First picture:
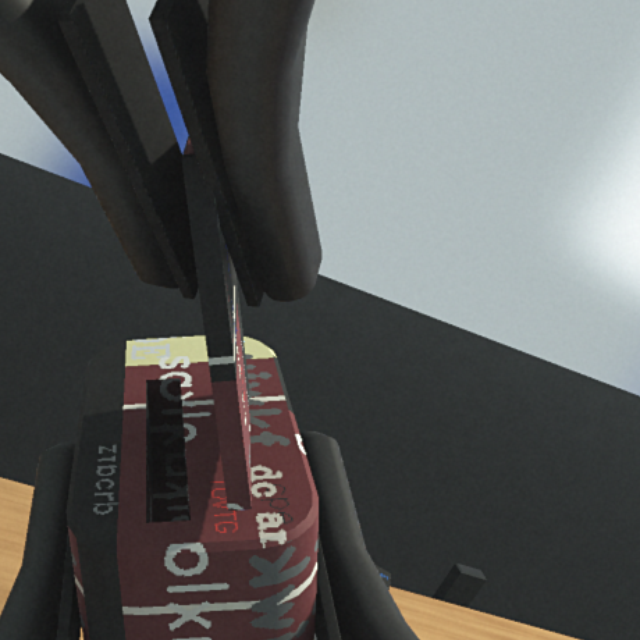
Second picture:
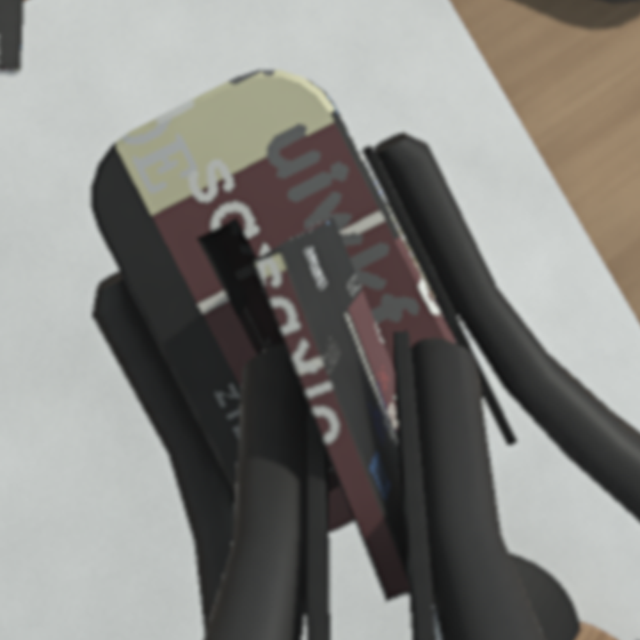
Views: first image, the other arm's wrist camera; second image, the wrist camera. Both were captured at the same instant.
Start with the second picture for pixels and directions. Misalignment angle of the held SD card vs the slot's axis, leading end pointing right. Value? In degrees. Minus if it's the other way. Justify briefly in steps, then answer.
Leading end at (372,346)
30 mm back along its center line: (336,419)
If it were straight, that would be at (383,429)
The difference has a component of 46.6 px left
At about 14.92 px/mm, that's 46.6 / 14.92 = 3.1 mm
Its back end leans asin(3.1 / 30) = 6° that way, so its leading end points right
Answer: 6
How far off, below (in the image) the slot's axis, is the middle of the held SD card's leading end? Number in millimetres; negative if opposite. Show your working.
Leading end at (372,346), slot at (282,355)
Gap along the axis ≈ 1.4 mm
Pushed straight in, it lands at (371,343)
Its miss has a component of 11.6 px up in the image
Scale that way ≈ 11.02 px/mm
Offset = 11.6 / 11.02 = 1.1 mm
Answer: -1.1
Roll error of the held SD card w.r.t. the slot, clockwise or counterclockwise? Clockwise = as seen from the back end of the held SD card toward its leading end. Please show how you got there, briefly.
Across its leading end, its midline runs from (323,221) to (421,472)
Matched to the slot, that would run from (311,226) to (433,467)
So it's rolled about 6° clockwise
Answer: Clockwise
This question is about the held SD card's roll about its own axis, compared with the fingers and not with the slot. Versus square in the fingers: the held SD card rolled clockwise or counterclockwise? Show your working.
Across its leading end, its midline runs from (323,221) to (421,472)
Square in the fingers, that would run from (366,212) to (378,480)
So it's rolled about 19° counterclockwise
Answer: Counterclockwise
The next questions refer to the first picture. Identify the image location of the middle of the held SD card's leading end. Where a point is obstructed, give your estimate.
(239,440)
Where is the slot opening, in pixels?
(165,440)
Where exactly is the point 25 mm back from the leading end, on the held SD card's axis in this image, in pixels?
(211,203)
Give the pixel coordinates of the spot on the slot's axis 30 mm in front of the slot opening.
(146,163)
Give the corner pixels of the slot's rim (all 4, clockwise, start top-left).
(146,380), (180,378), (190,520), (145,523)
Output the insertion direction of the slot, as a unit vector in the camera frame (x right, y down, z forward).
[0.05, 0.90, 0.44]
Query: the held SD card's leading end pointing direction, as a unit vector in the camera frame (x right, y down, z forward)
[0.14, 0.92, 0.38]
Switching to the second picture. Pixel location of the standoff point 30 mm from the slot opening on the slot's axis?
(263,440)
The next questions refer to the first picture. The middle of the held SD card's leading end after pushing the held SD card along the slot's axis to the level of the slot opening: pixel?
(240,451)
